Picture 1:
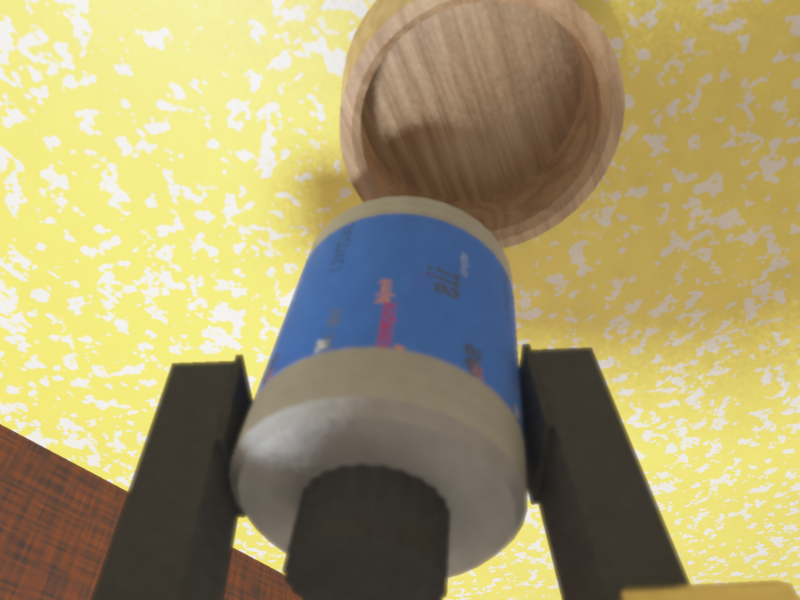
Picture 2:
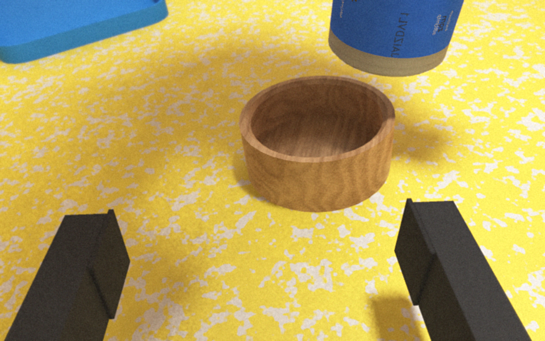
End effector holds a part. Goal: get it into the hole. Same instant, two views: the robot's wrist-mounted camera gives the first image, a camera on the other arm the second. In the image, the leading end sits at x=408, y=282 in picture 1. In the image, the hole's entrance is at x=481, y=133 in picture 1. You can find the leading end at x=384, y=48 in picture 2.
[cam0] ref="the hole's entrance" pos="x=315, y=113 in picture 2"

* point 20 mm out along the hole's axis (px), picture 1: x=495, y=171
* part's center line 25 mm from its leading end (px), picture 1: x=398, y=354
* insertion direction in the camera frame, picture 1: [-0.04, -0.61, 0.79]
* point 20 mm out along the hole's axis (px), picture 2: x=313, y=72
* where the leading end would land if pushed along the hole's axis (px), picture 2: x=381, y=93
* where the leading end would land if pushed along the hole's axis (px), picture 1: x=404, y=233
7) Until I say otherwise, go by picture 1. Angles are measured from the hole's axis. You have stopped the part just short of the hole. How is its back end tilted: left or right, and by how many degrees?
Left, 8°
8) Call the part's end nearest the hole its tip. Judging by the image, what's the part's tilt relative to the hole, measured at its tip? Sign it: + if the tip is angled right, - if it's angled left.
8°
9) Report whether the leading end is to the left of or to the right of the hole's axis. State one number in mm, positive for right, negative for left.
-24
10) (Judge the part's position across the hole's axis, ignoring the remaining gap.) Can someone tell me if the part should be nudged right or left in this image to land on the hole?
It should be nudged right.
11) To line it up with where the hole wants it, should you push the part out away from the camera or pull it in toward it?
Pull in
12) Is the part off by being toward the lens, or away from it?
Away from the lens, 23 mm.
